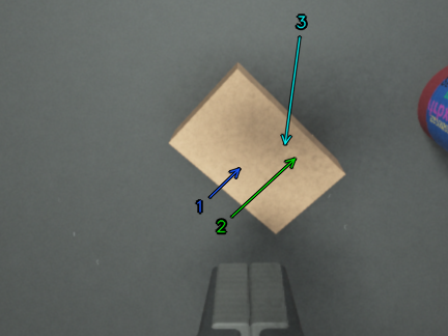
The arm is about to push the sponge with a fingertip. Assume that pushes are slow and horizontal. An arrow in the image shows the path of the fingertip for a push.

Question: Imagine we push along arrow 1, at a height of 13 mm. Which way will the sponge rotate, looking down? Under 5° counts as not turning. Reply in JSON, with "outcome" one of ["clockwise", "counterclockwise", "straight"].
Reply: {"outcome": "straight"}
